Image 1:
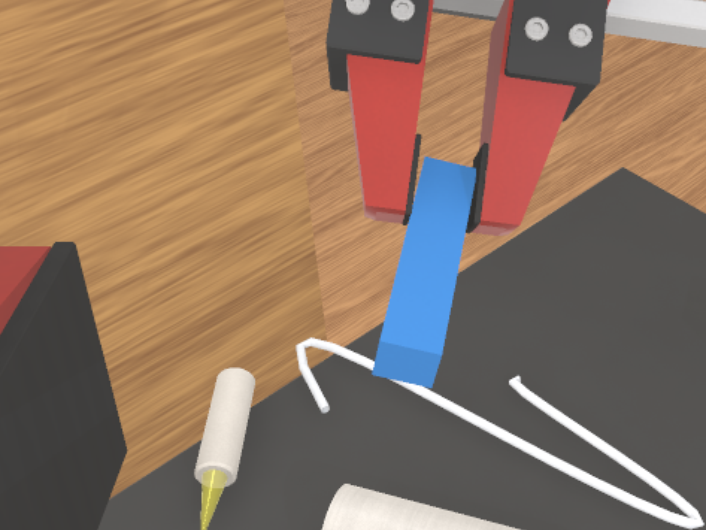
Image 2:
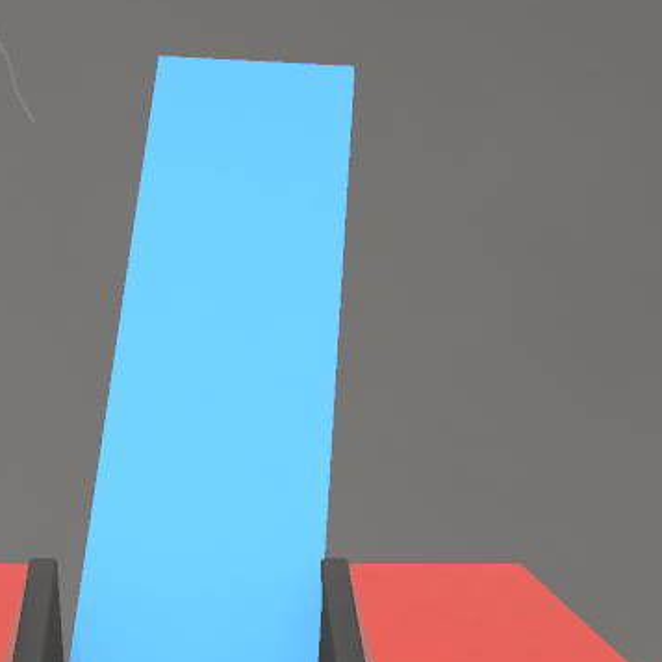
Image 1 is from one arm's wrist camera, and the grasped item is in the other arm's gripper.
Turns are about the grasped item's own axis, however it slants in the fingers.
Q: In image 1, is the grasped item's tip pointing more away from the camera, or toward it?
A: toward
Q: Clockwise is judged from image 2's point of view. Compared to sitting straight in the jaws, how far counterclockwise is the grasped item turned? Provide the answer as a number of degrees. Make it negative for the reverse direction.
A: 2
